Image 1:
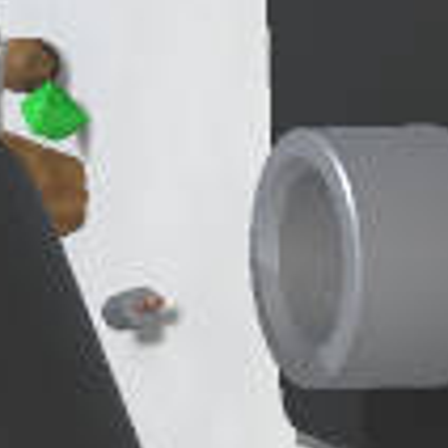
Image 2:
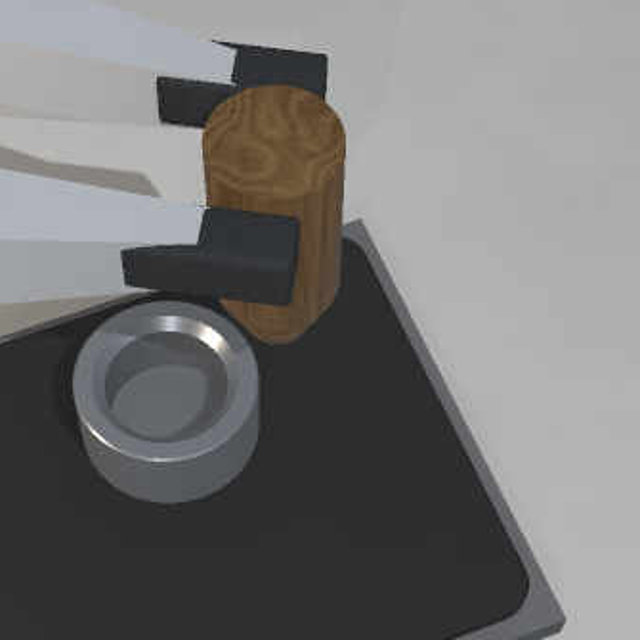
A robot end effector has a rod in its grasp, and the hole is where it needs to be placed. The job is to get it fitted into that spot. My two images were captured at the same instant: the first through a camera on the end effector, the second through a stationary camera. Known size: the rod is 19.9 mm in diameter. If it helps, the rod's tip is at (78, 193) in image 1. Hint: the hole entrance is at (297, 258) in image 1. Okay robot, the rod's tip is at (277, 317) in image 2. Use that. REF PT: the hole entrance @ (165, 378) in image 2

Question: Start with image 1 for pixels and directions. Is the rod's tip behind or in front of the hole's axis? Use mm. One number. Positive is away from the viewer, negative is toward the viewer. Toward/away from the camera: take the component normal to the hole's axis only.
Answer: 17.5
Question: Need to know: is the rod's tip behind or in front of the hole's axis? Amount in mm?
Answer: Behind, 17.5 mm
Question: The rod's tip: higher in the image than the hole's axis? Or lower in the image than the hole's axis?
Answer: Higher
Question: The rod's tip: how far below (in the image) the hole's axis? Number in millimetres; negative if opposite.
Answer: -9.5
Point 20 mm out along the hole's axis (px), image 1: (141, 263)
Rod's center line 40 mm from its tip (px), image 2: (274, 160)
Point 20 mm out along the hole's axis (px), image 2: (158, 316)
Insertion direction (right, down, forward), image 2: [0.00, 0.43, 0.90]
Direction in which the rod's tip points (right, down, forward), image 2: [0.01, 0.42, 0.91]
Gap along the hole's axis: 23.7 mm
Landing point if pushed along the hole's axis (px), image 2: (276, 391)
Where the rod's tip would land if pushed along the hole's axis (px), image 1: (244, 189)
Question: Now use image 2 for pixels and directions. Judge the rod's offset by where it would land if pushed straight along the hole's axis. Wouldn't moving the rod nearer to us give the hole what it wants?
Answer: No
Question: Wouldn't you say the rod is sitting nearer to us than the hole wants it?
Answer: Yes
